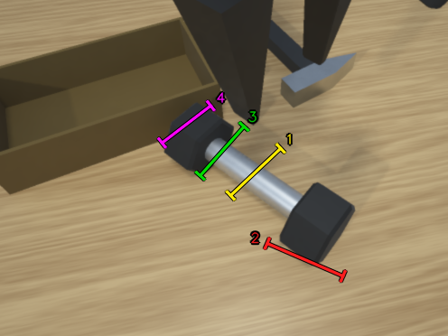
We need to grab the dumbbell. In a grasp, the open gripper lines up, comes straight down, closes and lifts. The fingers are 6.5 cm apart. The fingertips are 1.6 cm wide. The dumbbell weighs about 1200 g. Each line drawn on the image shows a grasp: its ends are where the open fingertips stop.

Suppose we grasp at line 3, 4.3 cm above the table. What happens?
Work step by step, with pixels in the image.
Open fingertips: [200, 175] and [244, 126]
Way in: clear.
Between the pads: nothing. They close 0.2 cm short of it.
Answer: The fingers miss it, and close on air.
